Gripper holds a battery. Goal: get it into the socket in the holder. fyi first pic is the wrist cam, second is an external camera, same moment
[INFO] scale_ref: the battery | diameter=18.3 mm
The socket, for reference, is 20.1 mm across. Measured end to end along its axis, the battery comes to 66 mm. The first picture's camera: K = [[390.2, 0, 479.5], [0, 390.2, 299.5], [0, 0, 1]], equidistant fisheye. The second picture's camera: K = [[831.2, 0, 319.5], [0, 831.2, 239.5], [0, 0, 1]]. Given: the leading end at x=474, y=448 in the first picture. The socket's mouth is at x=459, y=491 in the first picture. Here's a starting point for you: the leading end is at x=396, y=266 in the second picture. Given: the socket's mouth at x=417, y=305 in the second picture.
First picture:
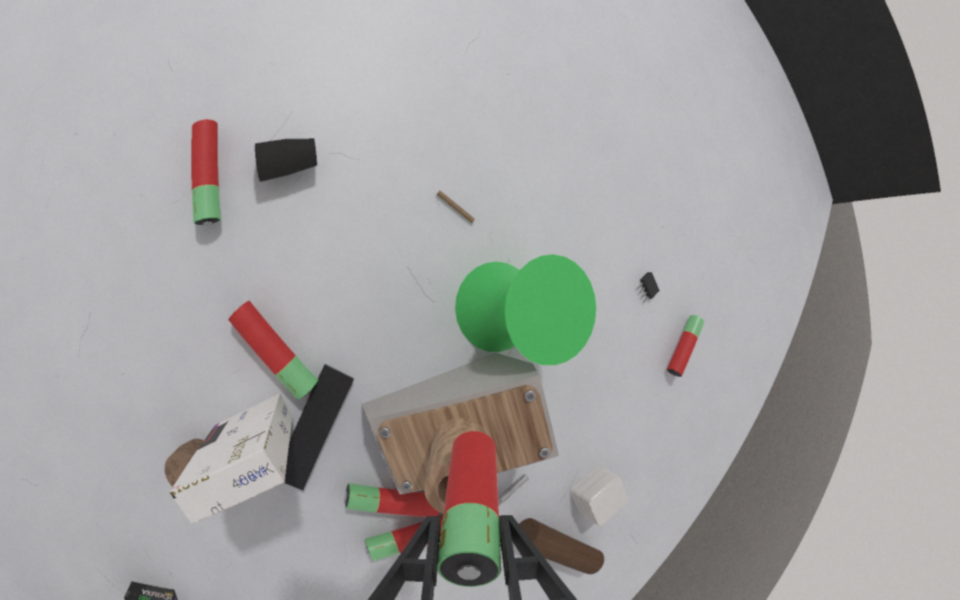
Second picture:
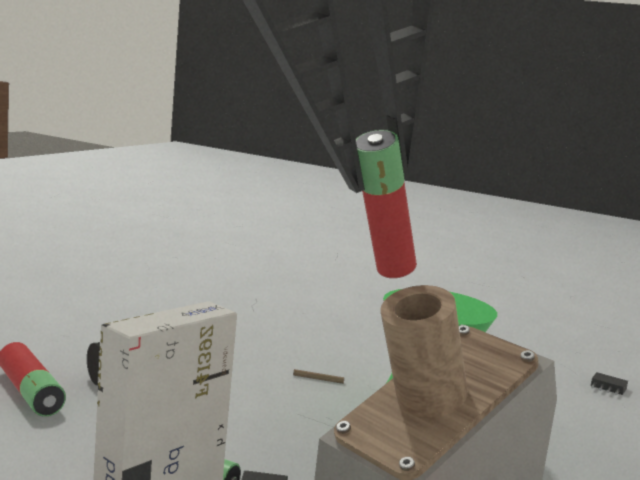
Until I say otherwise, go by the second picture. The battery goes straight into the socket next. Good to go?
Not yet. Tilt the battery's rear end 6° further from the camera, pivoting on its leading end. Move the battery 0.0061 m to the right and 0.0261 m nearer to the camera. Then push it straight in.
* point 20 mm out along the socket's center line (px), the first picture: x=459, y=517
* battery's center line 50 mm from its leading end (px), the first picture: x=470, y=534
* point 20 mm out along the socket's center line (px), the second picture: x=411, y=266
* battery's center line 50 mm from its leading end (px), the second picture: x=380, y=171
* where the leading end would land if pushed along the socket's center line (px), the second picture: x=398, y=276
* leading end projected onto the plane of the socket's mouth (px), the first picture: x=473, y=442
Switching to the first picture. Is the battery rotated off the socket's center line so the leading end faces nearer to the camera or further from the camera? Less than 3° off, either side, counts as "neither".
nearer
